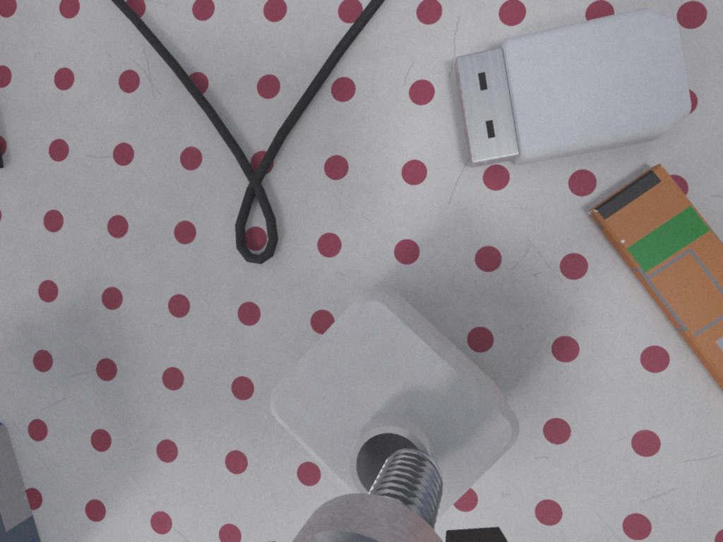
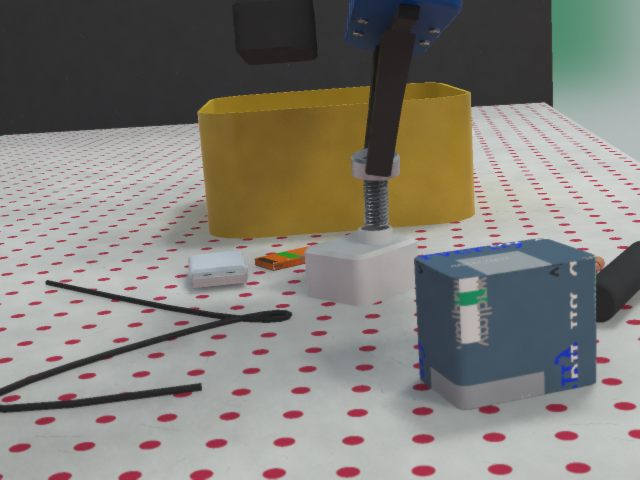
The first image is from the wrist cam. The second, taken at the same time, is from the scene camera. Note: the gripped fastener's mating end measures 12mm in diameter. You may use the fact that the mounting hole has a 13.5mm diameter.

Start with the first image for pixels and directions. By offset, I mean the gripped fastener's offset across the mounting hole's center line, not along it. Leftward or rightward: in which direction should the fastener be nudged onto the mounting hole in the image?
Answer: Leftward
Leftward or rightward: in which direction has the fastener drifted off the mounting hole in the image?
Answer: Rightward
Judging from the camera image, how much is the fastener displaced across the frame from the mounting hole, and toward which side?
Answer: 4.6 mm toward the right
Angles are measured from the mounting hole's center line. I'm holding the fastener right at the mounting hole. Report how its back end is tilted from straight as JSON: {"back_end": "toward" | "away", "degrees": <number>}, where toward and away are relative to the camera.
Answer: {"back_end": "away", "degrees": 3}
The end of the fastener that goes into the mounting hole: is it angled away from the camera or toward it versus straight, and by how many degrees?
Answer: Toward the camera, 3°
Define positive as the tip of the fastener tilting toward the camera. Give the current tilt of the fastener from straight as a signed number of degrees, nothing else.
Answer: 3
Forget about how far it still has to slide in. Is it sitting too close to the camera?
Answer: No
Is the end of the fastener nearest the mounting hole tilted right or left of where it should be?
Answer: right
